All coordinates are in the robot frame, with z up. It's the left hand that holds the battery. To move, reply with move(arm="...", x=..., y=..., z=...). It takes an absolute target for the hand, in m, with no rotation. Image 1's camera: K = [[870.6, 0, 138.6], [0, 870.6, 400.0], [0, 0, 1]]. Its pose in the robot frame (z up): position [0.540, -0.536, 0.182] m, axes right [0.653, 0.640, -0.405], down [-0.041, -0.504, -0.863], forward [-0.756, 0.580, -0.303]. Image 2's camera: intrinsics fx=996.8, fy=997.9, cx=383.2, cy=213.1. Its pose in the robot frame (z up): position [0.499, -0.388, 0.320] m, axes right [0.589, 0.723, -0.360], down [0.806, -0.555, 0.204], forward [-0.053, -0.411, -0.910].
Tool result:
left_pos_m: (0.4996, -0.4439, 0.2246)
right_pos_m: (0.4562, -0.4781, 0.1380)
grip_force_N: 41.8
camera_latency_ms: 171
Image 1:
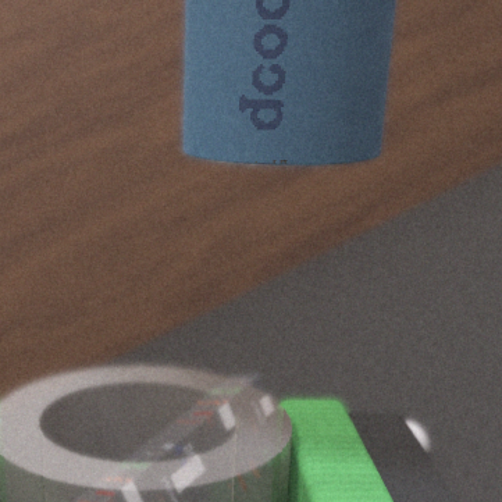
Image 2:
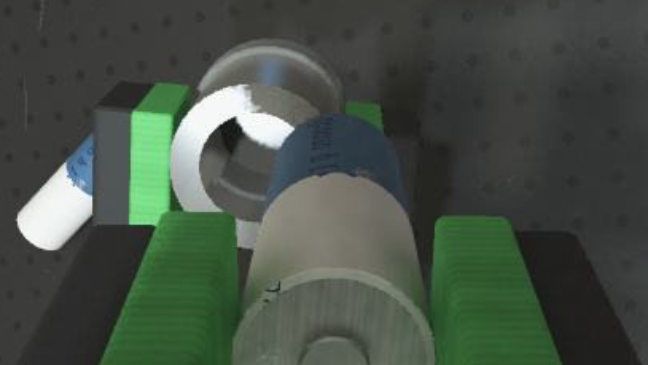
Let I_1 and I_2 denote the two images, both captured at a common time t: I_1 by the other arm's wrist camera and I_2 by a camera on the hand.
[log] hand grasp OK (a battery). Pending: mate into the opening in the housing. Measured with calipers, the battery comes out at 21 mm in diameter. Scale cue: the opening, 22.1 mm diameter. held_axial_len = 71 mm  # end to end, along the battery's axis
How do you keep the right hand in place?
move(arm="right", x=0.4562, y=-0.4781, z=0.1380)
